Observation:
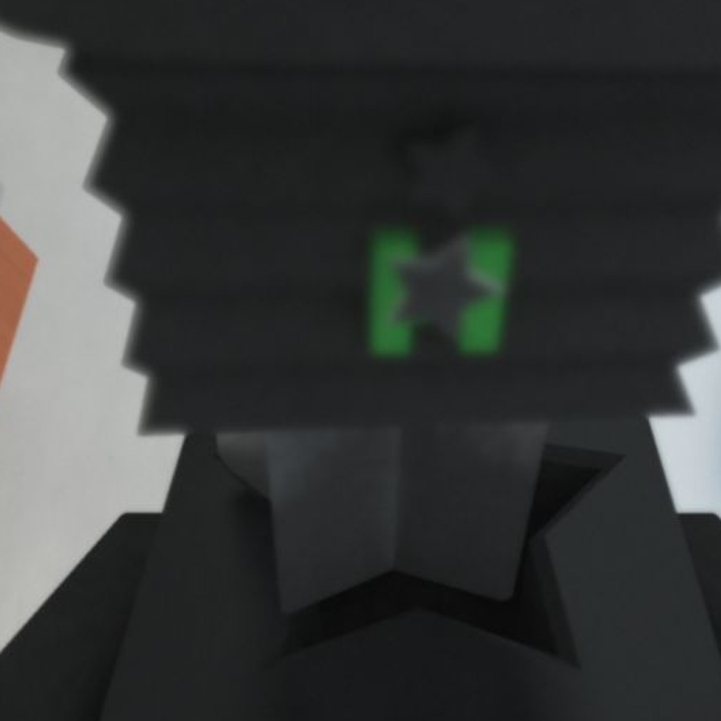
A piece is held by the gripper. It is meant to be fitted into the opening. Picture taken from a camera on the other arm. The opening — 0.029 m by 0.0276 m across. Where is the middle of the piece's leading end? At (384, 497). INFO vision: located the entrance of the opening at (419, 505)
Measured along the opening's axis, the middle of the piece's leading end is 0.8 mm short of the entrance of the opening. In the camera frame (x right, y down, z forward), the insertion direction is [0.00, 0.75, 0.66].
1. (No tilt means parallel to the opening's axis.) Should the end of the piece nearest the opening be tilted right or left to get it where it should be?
right
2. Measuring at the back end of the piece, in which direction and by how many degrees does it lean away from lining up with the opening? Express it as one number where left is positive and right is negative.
-3°
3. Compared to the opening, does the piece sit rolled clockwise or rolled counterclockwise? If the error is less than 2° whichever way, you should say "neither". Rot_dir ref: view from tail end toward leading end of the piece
counterclockwise
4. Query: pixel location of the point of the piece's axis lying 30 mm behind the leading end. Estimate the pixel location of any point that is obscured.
(401, 97)
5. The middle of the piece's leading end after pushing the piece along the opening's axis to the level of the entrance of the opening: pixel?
(384, 504)
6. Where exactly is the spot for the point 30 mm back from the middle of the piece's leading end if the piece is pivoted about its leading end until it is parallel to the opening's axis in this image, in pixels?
(368, 96)
